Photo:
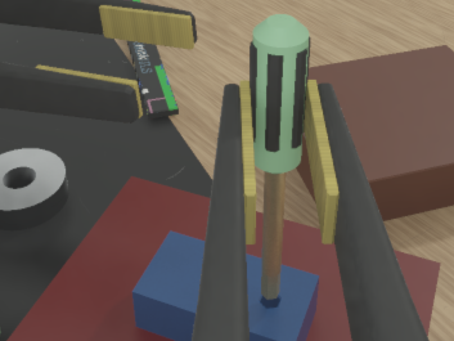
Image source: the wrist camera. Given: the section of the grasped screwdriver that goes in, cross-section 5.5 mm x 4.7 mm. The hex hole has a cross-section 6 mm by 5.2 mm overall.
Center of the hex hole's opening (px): (270, 299)
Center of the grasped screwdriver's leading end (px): (270, 293)
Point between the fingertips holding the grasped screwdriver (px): (276, 102)
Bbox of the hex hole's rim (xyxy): [260, 291, 279, 307]
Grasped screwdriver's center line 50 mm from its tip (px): (275, 158)
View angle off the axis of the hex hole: 39°
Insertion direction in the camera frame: [0.00, 0.86, 0.52]
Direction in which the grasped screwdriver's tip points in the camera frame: [0.00, 0.85, 0.52]
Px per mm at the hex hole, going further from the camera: 2.9
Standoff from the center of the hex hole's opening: 2.9 mm
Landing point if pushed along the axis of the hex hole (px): (270, 299)
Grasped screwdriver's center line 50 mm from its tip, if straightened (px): (275, 157)
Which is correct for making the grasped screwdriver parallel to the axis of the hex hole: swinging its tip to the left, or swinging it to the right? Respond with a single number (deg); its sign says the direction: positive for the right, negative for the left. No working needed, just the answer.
0
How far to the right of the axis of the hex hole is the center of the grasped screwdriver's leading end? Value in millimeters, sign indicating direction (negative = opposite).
0.0
